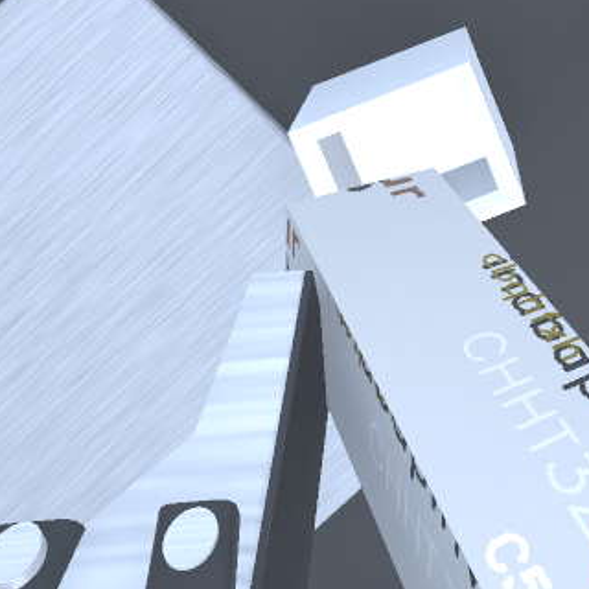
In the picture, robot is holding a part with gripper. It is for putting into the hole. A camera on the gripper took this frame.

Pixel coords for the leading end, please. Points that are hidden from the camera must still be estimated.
(360, 232)
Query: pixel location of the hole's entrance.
(408, 169)
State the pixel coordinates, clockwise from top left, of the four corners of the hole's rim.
(314, 144), (457, 88), (499, 194), (359, 249)
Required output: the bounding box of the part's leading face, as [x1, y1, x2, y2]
[289, 170, 427, 299]
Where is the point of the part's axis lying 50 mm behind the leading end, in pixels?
(544, 530)
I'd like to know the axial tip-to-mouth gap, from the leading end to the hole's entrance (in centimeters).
1.6 cm
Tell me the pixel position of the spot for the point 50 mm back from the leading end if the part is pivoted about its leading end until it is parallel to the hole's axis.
(297, 518)
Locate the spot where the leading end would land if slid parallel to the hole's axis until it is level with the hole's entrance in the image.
(370, 187)
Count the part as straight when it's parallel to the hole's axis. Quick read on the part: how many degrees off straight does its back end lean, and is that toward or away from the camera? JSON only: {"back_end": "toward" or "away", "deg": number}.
{"back_end": "away", "deg": 5}
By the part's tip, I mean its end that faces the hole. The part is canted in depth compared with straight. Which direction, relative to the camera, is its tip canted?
Toward the camera
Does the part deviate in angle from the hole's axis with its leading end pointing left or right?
left
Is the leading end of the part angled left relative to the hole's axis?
yes
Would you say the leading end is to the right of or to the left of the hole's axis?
left
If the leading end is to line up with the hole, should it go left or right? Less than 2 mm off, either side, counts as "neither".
right
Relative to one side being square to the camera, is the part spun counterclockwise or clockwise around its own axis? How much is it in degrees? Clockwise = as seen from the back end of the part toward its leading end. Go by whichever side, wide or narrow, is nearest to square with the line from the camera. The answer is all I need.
clockwise, 27°
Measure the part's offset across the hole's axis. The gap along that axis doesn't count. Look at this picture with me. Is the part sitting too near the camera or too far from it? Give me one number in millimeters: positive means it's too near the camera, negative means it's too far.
-4 mm
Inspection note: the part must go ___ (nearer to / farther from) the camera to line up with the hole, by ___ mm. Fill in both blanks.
Nearer to, 4 mm
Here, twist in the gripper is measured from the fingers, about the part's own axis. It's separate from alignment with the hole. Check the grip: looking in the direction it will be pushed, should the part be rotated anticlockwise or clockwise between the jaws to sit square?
It should be rotated anticlockwise between the jaws.
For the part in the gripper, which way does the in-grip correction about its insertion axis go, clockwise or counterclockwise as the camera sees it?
counterclockwise
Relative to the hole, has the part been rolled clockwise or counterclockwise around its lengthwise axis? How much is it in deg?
clockwise, 22°
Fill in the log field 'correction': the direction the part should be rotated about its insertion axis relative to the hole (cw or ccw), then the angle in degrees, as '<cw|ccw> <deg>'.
ccw 22
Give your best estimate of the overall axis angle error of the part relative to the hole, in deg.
29°
